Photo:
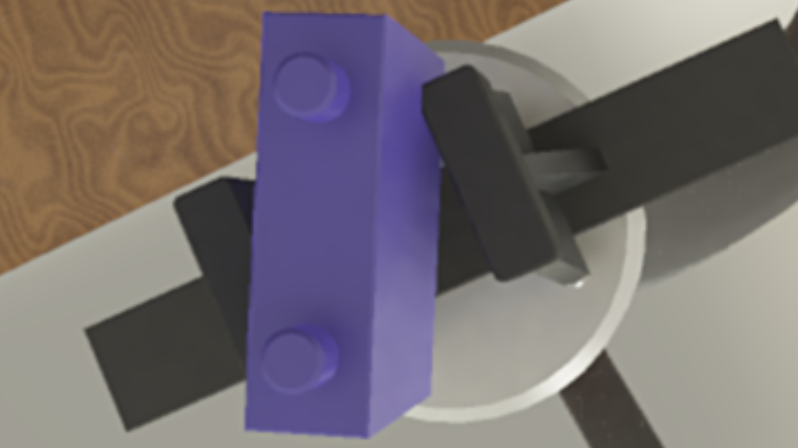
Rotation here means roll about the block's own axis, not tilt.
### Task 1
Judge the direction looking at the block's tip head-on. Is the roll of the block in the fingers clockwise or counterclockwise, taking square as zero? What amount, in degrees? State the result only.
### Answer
clockwise, 26 degrees
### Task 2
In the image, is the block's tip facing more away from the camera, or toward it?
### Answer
toward
